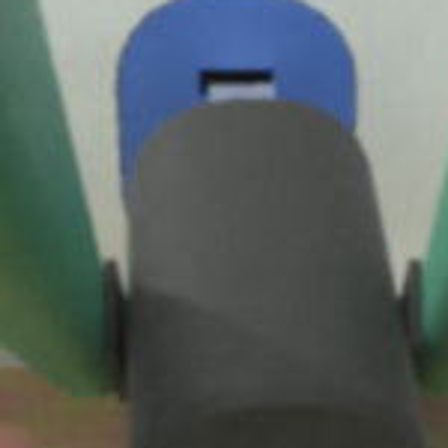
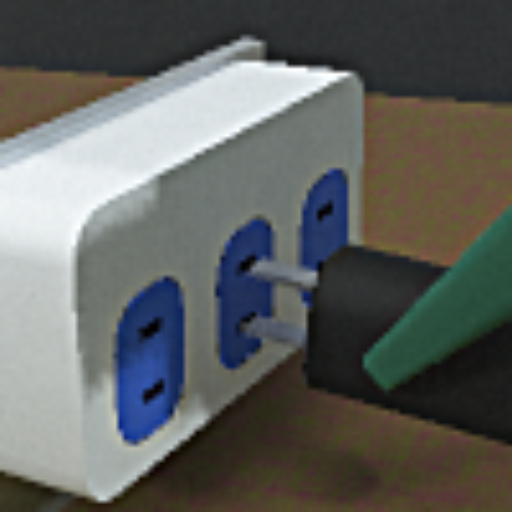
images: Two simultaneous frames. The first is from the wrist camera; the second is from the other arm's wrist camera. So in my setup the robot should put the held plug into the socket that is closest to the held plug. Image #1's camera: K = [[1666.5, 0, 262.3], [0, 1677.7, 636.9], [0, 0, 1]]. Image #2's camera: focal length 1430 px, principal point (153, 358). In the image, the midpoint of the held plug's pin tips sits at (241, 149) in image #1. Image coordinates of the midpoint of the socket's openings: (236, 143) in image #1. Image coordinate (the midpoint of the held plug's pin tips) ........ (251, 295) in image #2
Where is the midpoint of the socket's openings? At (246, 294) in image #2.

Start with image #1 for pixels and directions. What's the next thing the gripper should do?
Swing the held plug's tail end 4° to the left and 5° toward the viewer, pivoting on its tip. Then slide it straight in.
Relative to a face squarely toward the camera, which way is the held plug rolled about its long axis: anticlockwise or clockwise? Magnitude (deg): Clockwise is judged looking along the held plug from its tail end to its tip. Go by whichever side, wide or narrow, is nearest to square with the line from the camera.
5° clockwise
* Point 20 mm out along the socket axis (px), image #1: (234, 234)
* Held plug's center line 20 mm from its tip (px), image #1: (252, 257)
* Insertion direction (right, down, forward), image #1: [0.00, -0.65, 0.76]
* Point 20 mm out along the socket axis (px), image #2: (336, 312)
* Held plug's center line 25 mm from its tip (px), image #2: (367, 325)
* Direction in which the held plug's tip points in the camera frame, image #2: [-0.87, -0.25, 0.41]
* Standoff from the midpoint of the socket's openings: 1 mm
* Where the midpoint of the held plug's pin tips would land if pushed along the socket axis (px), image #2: (247, 294)
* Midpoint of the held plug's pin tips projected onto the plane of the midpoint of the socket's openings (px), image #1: (241, 146)
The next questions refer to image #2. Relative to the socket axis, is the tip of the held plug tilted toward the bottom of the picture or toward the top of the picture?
Up
